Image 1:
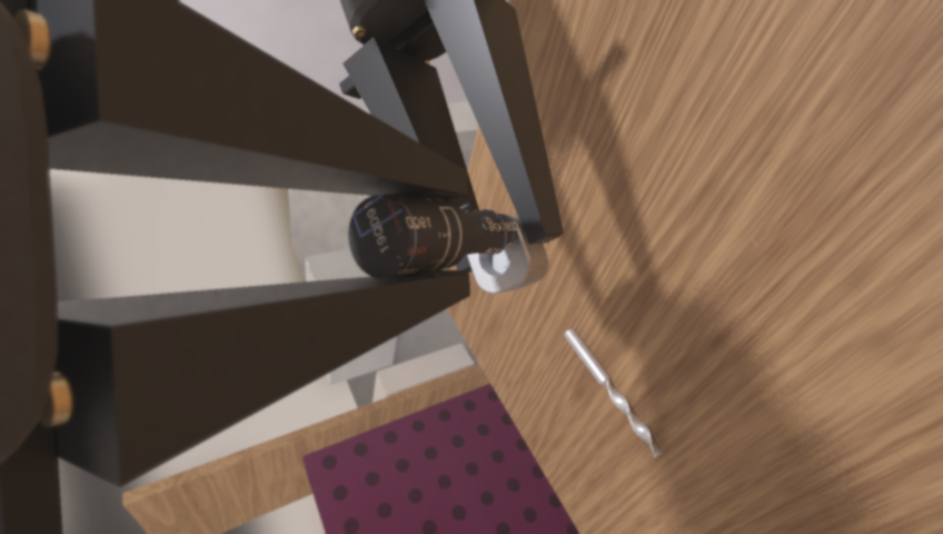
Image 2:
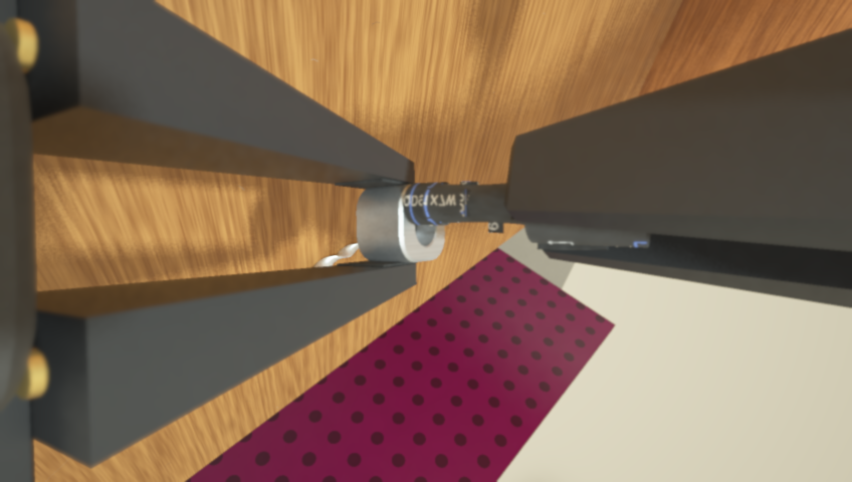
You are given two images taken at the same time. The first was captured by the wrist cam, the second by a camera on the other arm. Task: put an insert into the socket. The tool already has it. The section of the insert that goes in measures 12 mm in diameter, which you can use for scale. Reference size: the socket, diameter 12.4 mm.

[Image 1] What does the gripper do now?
Move the insert 9 mm down in the image and 3 mm away from the camera. Then push it straight in.
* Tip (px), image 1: (501, 231)
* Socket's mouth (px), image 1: (494, 257)
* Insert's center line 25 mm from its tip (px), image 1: (460, 233)
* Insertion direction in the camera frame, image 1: [0.52, -0.05, 0.85]
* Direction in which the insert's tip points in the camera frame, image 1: [0.54, -0.08, 0.84]
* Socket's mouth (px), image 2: (426, 225)
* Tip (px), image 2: (414, 203)
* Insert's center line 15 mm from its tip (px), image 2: (461, 203)
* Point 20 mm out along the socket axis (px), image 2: (487, 223)
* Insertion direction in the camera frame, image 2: [-0.85, 0.01, 0.52]
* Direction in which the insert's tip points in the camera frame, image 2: [-0.87, -0.04, 0.50]
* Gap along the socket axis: 0 mm
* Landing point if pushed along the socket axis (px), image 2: (413, 204)
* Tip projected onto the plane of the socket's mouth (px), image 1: (502, 231)
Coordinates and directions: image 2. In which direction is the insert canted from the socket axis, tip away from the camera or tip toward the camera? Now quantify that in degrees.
1 deg toward
